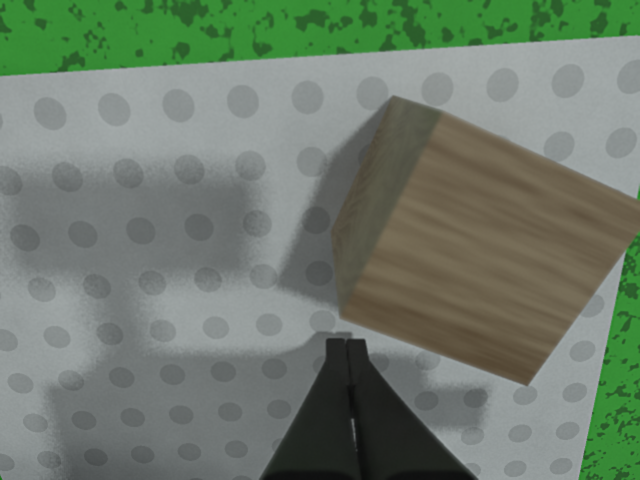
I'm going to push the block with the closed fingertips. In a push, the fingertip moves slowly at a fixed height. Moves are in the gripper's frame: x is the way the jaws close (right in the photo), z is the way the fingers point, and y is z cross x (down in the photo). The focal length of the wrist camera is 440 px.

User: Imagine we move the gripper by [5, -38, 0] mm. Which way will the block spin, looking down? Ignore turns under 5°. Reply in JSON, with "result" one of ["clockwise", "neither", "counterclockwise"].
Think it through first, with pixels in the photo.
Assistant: The push goes from [345, 354] to [368, 230].
In the photo, it goes mostly up.
The center of mass is at [451, 222]. Projected to the push's height, it's at [434, 203].
The push's line passes left of the center of mass.
Pushing up, left of the center of mass, turns it clockwise.
Answer: {"result": "clockwise"}

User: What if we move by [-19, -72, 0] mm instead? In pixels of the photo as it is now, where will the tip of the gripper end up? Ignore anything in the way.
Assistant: [275, 89]
